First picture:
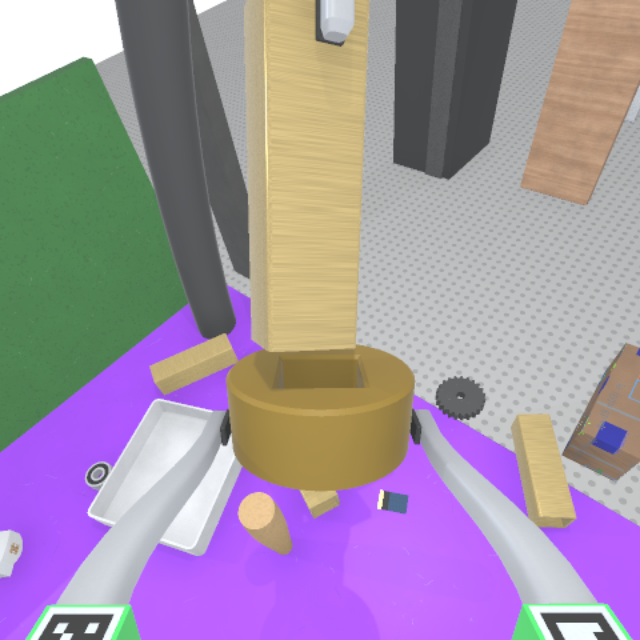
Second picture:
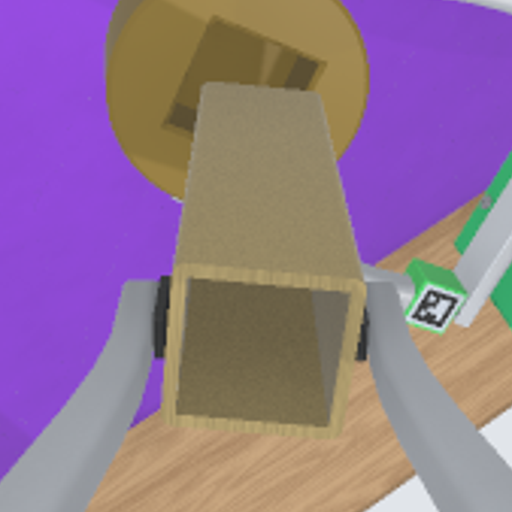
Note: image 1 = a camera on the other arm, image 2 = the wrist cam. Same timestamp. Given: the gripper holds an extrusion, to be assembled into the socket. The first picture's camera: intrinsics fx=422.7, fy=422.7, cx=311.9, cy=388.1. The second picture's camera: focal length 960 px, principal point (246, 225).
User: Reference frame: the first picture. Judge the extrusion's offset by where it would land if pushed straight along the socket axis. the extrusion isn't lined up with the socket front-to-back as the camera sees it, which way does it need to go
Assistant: back, away from the camera
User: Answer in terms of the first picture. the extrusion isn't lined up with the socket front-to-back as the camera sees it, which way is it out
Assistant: forward, toward the camera
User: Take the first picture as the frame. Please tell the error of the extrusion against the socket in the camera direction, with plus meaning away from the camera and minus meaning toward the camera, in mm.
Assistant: -4.8 mm
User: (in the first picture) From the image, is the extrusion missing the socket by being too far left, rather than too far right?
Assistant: Yes
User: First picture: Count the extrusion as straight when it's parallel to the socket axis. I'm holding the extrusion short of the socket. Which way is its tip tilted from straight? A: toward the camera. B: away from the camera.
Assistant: A
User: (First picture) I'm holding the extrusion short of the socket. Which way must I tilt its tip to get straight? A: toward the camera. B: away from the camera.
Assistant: B
